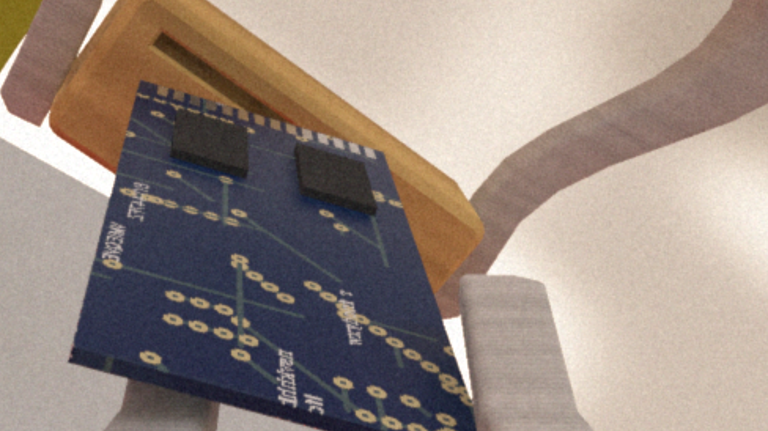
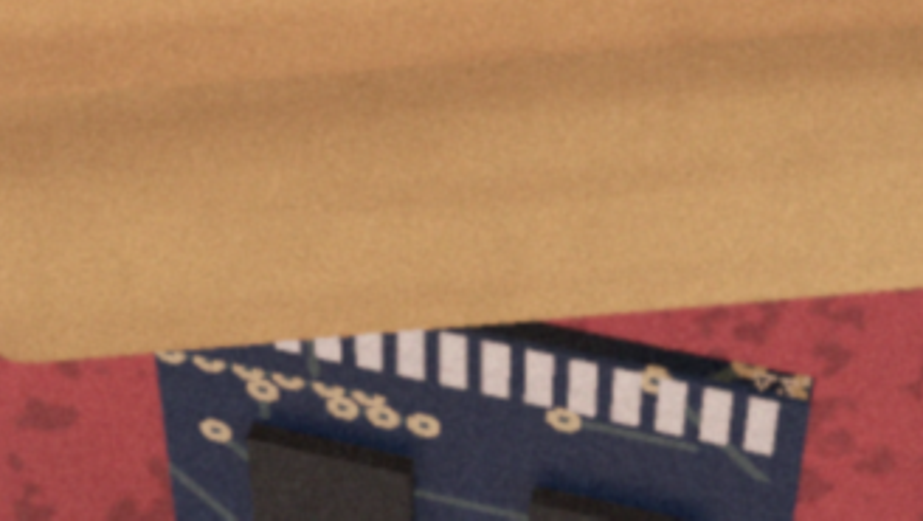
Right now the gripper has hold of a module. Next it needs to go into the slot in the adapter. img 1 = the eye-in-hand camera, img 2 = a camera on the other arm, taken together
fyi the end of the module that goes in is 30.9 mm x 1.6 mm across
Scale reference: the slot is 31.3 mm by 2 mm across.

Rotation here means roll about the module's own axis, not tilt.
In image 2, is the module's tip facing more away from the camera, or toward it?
Toward

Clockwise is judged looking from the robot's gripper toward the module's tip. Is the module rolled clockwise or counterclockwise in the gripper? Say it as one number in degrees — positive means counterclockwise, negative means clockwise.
-20

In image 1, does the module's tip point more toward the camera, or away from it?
Away

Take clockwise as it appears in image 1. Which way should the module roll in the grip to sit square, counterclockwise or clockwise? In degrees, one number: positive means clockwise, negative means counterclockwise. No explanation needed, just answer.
-20

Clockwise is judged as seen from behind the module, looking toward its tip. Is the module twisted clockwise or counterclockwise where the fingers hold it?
Clockwise
